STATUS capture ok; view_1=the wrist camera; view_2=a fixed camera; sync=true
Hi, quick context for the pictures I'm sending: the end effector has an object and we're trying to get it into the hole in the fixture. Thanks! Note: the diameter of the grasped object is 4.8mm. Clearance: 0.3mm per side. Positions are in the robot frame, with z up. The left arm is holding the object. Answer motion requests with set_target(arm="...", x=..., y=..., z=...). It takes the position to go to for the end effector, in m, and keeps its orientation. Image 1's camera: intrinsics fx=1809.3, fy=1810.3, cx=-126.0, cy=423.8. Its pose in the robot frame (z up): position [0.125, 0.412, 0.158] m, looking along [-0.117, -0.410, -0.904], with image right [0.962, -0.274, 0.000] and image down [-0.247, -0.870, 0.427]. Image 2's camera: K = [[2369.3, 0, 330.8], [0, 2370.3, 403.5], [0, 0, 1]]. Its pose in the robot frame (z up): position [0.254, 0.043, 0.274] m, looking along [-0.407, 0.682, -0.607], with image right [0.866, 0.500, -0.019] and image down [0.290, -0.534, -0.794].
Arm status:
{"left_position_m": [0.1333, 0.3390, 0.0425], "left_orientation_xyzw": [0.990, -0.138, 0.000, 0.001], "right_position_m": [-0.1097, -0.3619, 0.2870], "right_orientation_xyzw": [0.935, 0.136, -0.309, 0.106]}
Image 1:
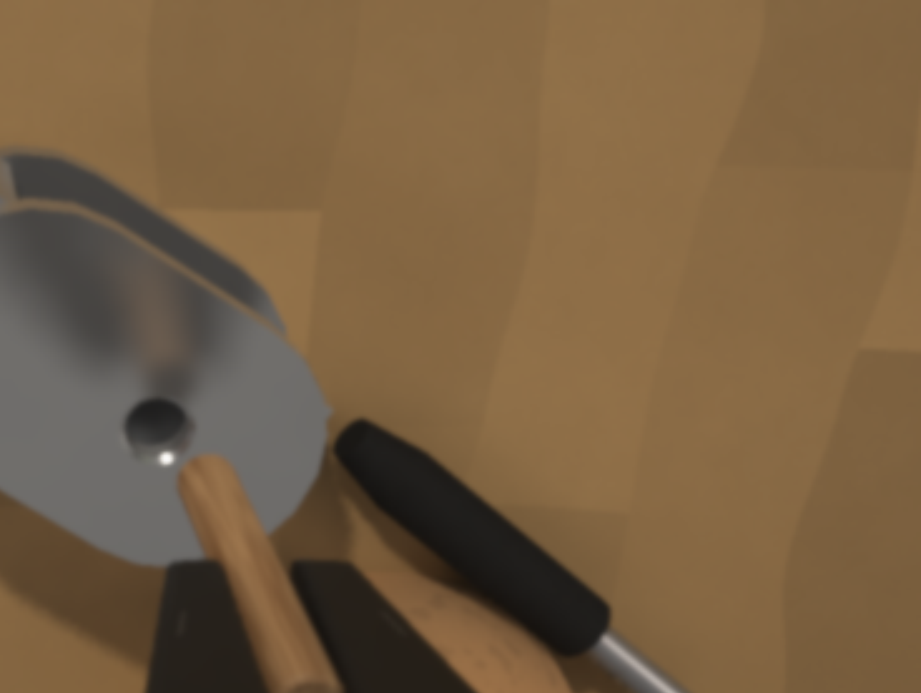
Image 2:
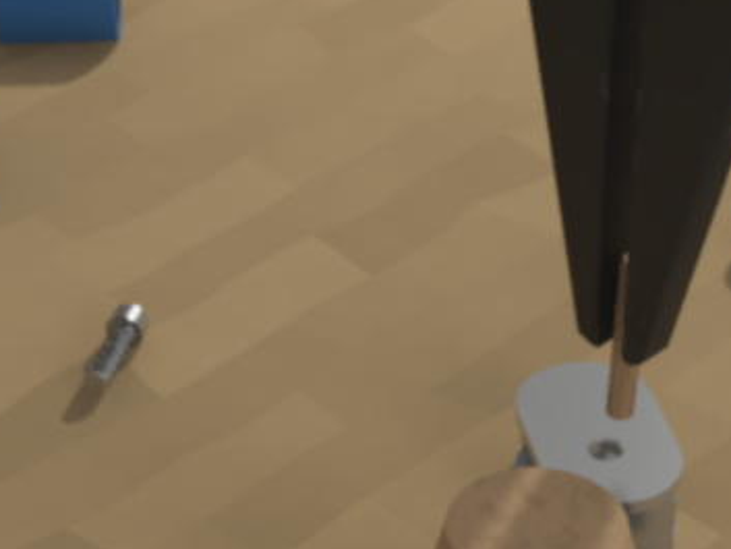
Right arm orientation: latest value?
[0.935, 0.136, -0.309, 0.106]

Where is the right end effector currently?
[-0.1097, -0.3619, 0.2870]
